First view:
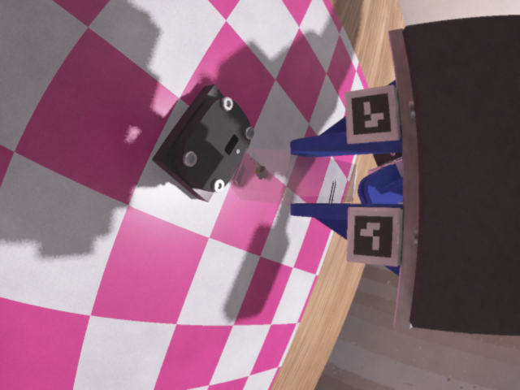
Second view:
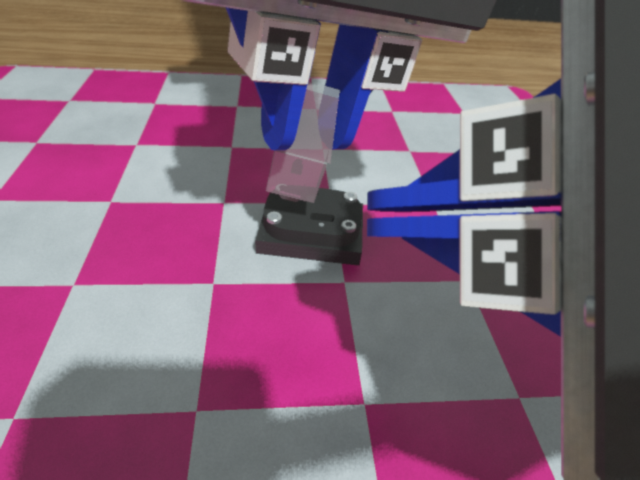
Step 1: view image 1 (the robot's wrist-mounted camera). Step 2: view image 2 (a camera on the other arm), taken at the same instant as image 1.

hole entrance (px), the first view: (231, 144)
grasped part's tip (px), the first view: (232, 173)
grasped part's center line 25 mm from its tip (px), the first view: (287, 177)
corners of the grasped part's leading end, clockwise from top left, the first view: (233, 164), (235, 168), (230, 181), (228, 178)
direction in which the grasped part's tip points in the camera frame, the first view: [-0.90, -0.10, 0.42]
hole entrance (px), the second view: (322, 217)
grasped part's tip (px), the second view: (289, 197)
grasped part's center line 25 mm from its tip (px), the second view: (302, 151)
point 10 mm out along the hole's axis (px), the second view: (324, 198)
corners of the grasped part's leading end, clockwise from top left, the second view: (281, 193), (297, 197), (296, 202), (280, 198)
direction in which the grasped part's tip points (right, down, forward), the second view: [-0.24, 0.60, 0.77]
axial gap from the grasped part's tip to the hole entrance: 8.9 mm
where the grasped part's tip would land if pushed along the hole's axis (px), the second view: (288, 214)
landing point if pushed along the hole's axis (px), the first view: (217, 170)

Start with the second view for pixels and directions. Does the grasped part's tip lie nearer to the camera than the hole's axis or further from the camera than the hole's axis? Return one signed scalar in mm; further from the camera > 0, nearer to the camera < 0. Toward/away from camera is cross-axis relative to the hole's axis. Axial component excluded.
0.0

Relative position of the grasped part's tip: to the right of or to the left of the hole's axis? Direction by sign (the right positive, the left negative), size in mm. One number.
-14.1

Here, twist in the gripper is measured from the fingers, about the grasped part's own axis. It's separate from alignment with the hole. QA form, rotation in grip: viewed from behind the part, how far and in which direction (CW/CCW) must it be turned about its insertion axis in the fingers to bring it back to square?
28.8° CCW

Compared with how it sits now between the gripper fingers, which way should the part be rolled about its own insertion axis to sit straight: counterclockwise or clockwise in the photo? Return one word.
counterclockwise

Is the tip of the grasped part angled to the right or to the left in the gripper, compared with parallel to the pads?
right

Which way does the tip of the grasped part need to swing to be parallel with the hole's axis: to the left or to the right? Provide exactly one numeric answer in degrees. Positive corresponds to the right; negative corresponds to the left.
9.8

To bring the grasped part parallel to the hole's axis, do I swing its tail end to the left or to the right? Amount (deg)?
9.8 degrees left

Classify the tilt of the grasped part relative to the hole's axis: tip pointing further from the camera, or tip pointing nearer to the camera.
further

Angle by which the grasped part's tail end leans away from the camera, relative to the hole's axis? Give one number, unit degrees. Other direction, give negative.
-9.9
